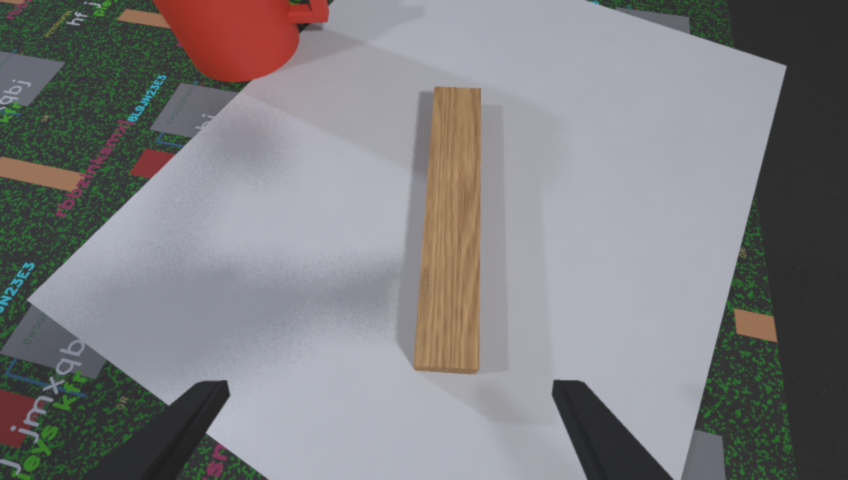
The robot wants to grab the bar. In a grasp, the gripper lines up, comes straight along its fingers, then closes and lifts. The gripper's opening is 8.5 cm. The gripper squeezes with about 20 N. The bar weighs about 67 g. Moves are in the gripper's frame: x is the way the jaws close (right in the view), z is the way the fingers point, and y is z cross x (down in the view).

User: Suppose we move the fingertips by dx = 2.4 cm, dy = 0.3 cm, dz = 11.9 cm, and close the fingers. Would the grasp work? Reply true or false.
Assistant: true

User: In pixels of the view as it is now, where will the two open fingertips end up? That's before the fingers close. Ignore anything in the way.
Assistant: (375, 242) and (530, 242)
